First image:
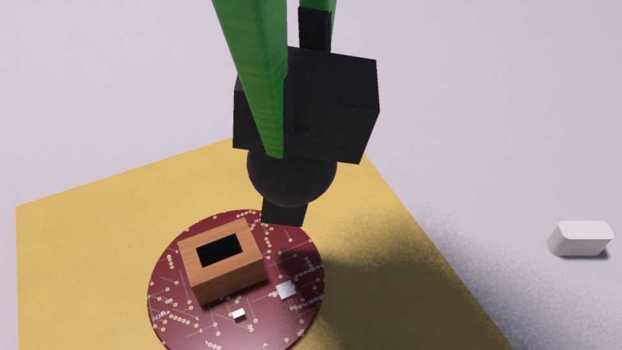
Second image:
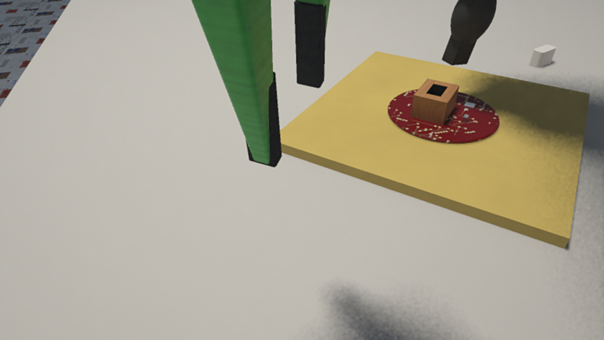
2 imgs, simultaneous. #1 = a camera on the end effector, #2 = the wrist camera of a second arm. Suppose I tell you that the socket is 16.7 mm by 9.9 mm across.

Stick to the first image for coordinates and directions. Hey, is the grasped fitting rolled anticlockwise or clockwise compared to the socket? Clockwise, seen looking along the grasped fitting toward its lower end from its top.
clockwise
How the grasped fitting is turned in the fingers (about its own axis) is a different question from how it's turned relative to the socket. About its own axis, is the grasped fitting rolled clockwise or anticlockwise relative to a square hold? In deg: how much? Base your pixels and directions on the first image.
anticlockwise, 18.7°
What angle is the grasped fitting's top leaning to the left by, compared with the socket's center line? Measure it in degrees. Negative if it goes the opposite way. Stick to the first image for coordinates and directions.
-8.5
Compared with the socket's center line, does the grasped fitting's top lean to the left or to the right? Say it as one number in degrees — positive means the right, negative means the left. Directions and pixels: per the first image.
8.5
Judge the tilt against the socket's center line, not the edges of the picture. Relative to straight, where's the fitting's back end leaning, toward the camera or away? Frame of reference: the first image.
It's leaning toward the camera.
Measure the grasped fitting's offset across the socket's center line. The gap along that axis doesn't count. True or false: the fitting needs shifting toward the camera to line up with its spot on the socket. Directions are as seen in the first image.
True
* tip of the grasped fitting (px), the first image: [281, 215]
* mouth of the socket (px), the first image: [219, 250]
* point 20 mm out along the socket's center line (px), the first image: [209, 220]
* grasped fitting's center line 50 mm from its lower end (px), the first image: [298, 129]
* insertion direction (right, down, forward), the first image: [0.02, 0.66, 0.75]
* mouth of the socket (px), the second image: [437, 90]
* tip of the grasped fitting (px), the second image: [454, 62]
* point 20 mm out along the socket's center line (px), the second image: [442, 61]
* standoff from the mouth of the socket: 10.0 mm
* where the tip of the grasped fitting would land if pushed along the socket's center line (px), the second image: [451, 75]
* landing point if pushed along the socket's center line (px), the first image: [283, 229]
